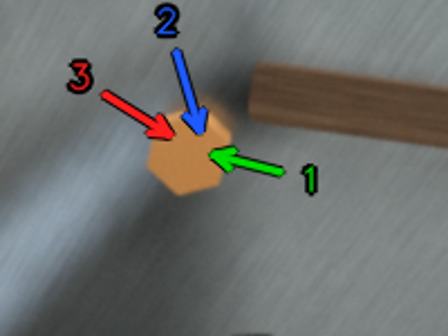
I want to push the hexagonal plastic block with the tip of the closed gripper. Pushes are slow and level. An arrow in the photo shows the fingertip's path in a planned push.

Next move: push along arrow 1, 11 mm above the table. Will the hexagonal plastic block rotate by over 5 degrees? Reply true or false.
false
